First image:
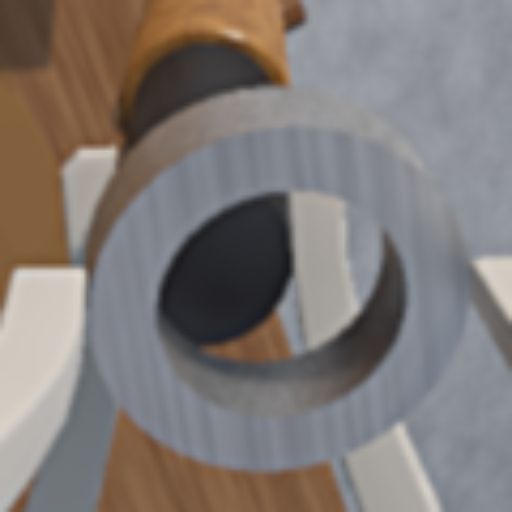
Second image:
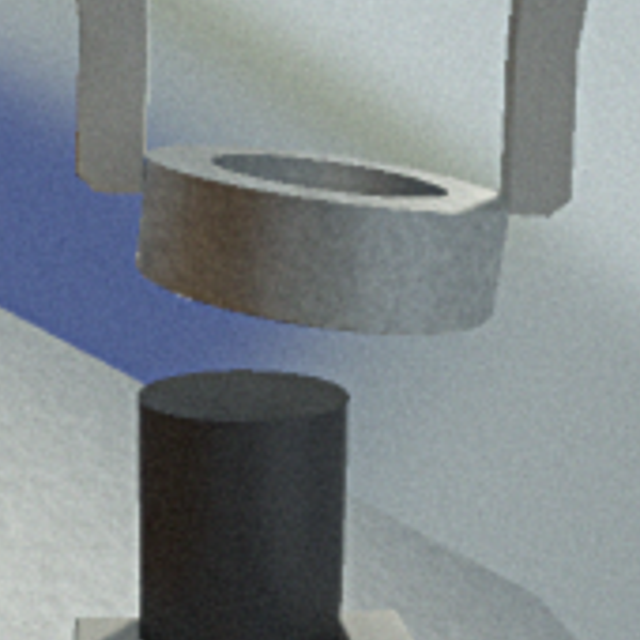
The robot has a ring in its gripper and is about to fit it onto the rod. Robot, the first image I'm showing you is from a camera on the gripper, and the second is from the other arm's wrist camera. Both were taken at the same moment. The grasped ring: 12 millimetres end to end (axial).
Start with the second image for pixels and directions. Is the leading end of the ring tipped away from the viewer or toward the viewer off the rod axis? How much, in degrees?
away, 2°
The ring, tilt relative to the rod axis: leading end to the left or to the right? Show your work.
Leading end at x=314, y=285
10 mm back along its center line: x=326, y=194
If it were straight, that would be at x=314, y=193
The difference has a component of 12.0 px to the right
At about 9.29 px/mm, that's 12.0 / 9.29 = 1.3 mm
Its back end leans asin(1.3 / 10) = 7° that way, so its leading end points to the left
Answer: left
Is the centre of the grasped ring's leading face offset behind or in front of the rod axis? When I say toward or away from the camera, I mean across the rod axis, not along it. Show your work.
The second image: leading end at x=314, y=285, rod at x=243, y=393
The first image: leading end at x=266, y=257, rod at x=196, y=260
Let g be the gap along the axis, d the offset away from the second image's camera, and s the offset to the right in the second image
s ≈ 7.6 mm
In the second image it looks 11.7 mm out along the axis: 0.97 g + 0.24 d - 0.01 s = 11.7
In the first image it looks -0.8 mm out along the axis: 0.38 g - 0.92 d - 0.02 s = -0.8
Solving: g = 10.9 mm, d = 5.2 mm
Answer: behind
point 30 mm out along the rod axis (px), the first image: x=187, y=377
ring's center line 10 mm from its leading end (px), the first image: x=279, y=298
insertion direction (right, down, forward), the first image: [0.13, -0.18, 0.97]
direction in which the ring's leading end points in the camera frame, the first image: [0.01, -0.23, 0.97]
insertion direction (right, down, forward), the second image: [0.03, 0.98, 0.22]
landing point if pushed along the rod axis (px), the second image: x=313, y=383
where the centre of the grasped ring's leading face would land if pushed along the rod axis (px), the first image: x=264, y=221
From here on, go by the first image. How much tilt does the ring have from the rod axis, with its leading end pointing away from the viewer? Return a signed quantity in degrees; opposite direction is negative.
-3
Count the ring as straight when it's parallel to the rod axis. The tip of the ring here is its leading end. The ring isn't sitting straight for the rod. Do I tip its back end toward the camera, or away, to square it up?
Toward
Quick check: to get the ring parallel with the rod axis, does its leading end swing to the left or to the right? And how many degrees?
right, 7°
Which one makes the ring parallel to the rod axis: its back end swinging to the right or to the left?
left
